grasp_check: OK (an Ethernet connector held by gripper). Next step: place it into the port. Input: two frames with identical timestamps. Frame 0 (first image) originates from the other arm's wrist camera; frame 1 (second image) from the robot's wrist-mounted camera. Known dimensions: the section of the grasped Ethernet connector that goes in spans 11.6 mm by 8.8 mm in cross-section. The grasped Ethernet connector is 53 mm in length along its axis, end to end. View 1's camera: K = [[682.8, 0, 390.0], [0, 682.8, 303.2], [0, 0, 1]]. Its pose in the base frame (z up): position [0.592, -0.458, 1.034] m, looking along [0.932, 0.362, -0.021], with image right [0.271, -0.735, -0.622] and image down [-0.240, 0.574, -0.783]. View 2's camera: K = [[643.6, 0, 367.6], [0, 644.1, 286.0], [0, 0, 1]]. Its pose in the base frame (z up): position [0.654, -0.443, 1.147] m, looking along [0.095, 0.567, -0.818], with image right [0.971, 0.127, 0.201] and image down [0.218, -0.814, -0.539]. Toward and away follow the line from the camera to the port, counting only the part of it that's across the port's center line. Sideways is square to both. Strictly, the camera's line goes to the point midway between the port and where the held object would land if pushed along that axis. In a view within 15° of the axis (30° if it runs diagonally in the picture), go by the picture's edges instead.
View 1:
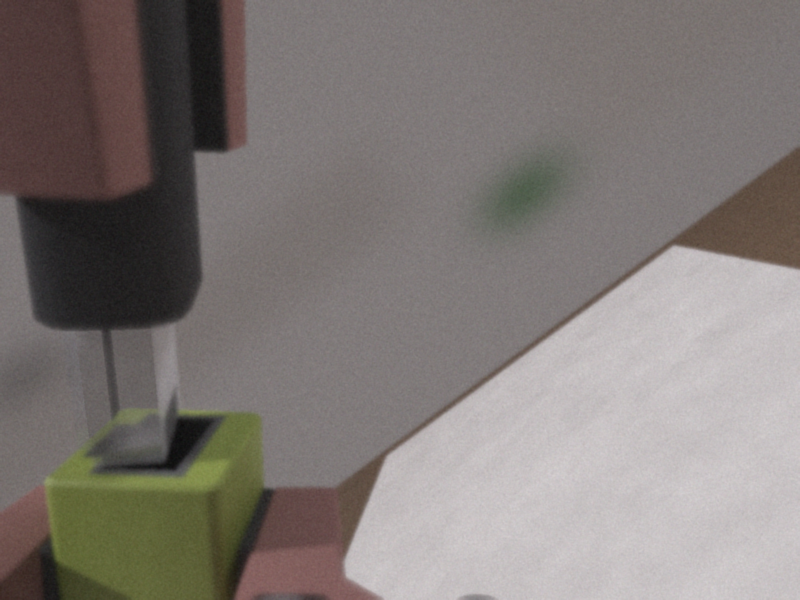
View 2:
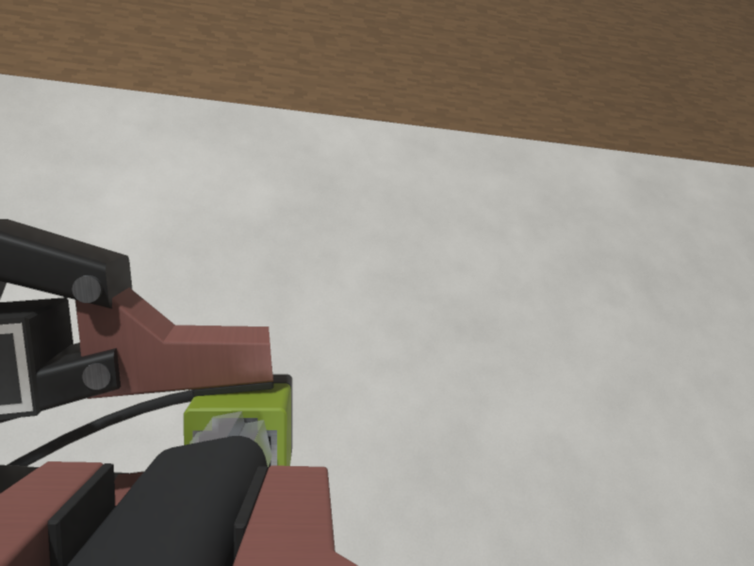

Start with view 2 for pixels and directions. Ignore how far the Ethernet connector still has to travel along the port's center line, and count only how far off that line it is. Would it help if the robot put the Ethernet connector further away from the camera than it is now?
Yes
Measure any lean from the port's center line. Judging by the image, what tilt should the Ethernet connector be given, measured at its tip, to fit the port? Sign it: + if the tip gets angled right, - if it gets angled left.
-4°
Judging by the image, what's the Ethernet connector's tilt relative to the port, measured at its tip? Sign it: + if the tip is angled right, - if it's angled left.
4°
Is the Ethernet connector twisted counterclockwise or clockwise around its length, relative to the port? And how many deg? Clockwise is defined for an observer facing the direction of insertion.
12° counterclockwise
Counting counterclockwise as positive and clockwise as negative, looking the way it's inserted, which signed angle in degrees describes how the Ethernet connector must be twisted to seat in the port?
-12°
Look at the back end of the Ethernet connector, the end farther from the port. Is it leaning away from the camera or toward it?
Away
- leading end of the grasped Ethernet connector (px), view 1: [140, 435]
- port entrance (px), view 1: [163, 442]
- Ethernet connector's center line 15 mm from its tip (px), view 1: [126, 300]
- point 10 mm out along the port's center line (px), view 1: [156, 351]
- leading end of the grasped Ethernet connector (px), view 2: [235, 443]
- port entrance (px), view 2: [235, 456]
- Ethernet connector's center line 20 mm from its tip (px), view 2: [205, 499]
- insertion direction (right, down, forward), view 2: [-0.07, -0.12, 0.99]
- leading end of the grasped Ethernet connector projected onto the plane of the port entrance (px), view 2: [235, 442]
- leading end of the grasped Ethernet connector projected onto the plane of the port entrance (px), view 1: [140, 441]
